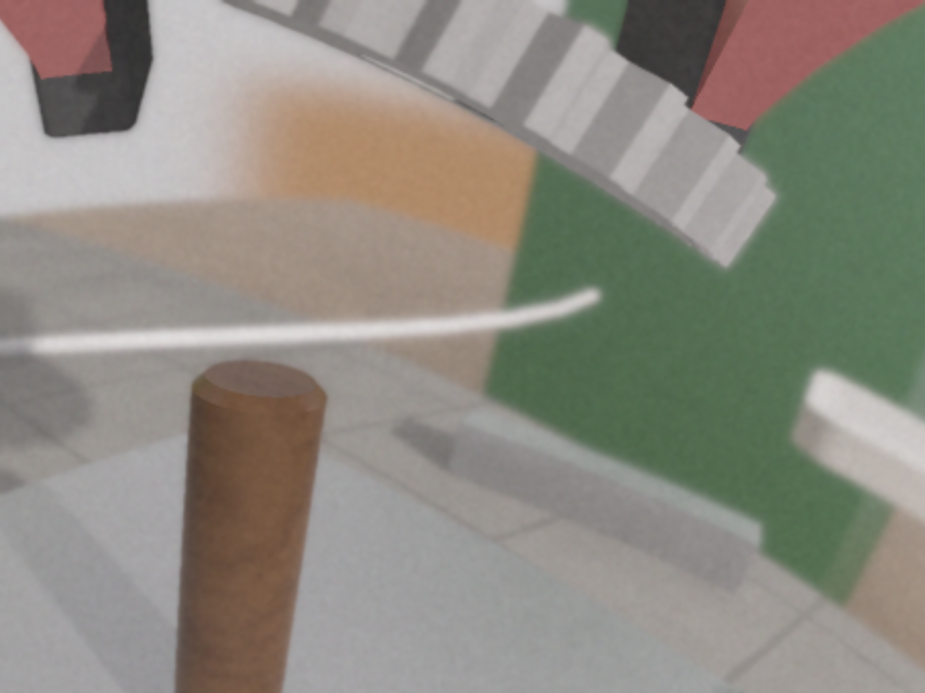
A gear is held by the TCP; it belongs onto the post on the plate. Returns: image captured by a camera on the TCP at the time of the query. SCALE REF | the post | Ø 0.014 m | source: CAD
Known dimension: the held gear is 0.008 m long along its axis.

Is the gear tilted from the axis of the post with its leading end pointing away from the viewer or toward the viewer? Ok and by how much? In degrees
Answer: 1.2° away
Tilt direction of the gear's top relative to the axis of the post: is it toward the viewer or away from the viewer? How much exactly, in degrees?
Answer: 1.2° toward
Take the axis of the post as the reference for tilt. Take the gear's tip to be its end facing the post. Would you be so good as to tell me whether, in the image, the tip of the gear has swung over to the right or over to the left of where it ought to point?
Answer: It has swung 18.0° over to the left.
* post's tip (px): (260, 377)
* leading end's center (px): (433, 89)
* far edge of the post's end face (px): (266, 361)
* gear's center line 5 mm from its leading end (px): (459, 44)
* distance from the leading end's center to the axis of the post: 12.1 mm
